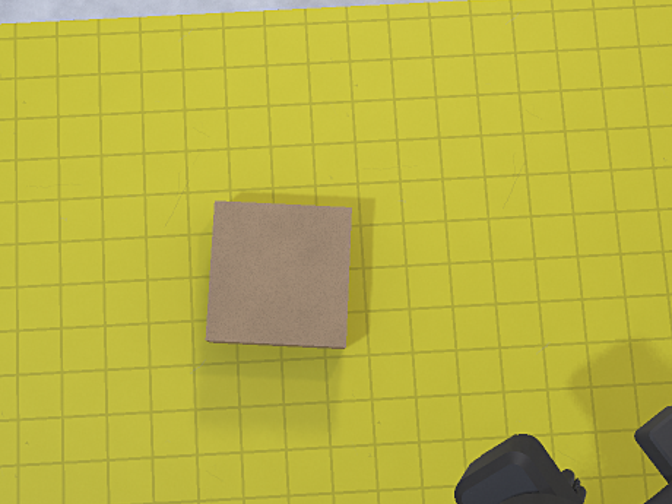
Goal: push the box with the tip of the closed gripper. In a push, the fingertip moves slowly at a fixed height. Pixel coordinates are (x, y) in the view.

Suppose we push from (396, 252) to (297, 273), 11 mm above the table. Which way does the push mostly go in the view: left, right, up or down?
left

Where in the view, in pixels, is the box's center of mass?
(280, 276)

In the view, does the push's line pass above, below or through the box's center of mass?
Through it

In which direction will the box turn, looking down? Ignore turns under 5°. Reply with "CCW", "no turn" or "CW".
no turn
